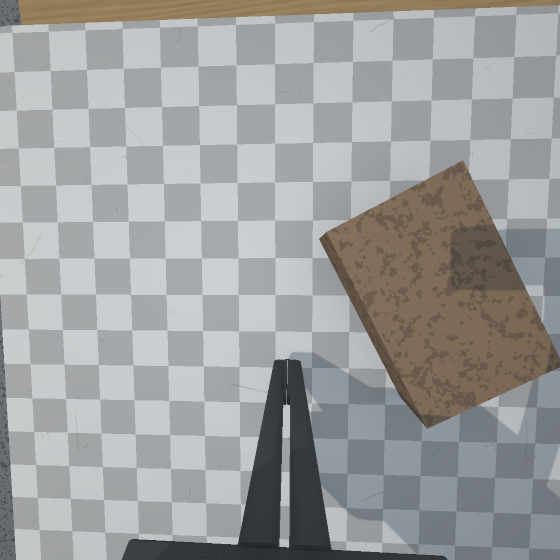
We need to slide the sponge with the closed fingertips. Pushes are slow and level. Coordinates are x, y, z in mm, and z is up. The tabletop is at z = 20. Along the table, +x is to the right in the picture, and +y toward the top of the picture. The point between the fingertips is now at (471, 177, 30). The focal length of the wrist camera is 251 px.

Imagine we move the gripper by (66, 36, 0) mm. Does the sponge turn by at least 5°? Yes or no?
No
